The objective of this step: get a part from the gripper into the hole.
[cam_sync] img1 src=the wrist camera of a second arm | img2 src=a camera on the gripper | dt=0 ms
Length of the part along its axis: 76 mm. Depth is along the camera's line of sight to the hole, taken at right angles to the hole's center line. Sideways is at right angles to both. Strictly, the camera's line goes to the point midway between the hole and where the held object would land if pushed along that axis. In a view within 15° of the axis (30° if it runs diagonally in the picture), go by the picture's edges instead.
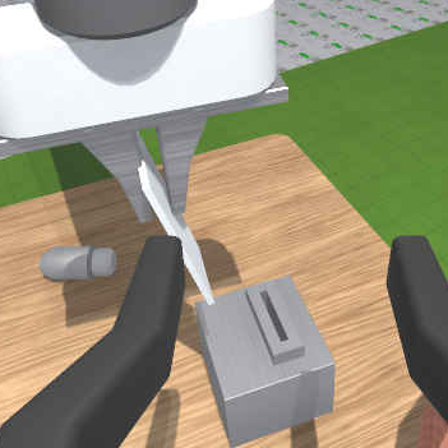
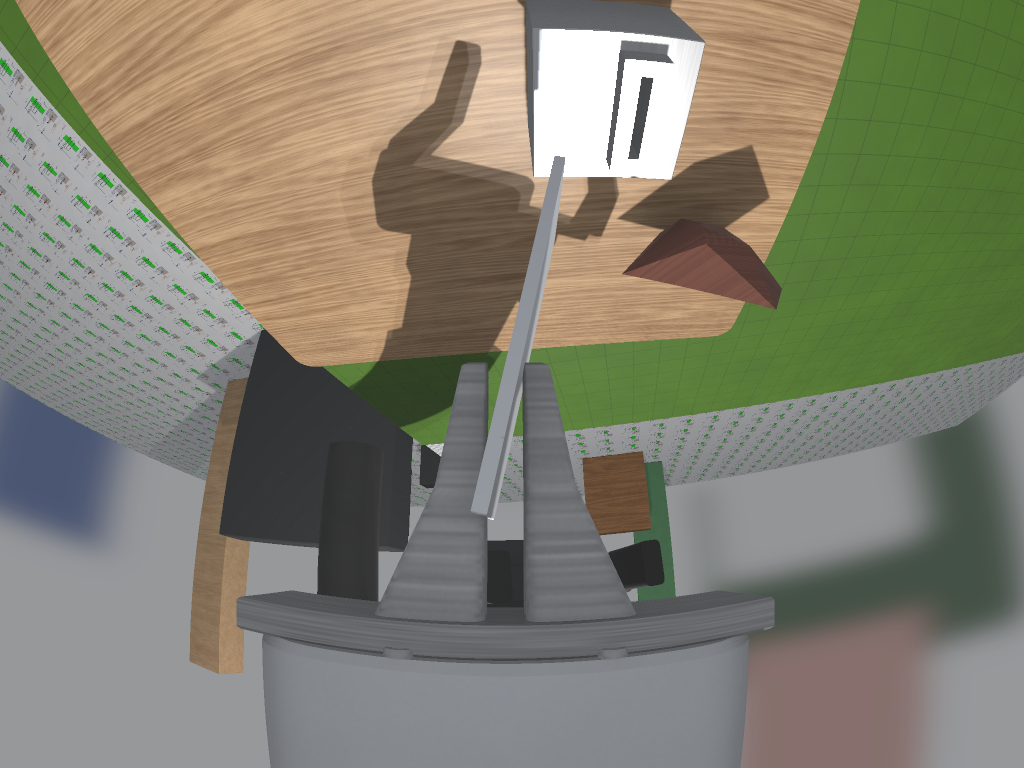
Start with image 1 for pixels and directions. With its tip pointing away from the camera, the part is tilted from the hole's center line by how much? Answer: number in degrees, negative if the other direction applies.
10

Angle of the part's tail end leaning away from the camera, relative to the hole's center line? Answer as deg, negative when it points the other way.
-10

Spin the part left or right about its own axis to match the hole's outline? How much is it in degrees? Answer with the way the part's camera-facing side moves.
Right, 3 deg

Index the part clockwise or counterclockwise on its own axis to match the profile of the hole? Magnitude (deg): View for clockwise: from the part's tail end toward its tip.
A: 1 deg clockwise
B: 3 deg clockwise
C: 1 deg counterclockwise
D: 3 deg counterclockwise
D

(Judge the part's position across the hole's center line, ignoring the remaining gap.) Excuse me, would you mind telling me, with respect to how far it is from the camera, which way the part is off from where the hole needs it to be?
Too near the camera

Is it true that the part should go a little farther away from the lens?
Yes

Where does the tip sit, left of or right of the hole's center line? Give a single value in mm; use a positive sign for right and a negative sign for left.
-31

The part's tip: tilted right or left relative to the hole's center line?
Right

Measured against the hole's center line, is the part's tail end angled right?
No
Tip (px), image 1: [203, 275]
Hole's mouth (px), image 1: [273, 314]
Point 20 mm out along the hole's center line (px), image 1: [272, 286]
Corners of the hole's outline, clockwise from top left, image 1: [259, 292], [266, 290], [288, 339], [281, 341]
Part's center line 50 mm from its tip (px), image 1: [165, 204]
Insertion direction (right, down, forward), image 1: [0.04, 0.84, 0.54]
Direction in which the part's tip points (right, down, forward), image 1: [0.22, 0.71, 0.67]
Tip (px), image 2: [555, 200]
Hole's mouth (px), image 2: [640, 120]
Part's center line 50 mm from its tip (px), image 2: [514, 385]
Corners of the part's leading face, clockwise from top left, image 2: [554, 154], [565, 156], [555, 238], [546, 236]
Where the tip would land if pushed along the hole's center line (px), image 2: [542, 121]
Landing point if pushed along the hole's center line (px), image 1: [212, 335]
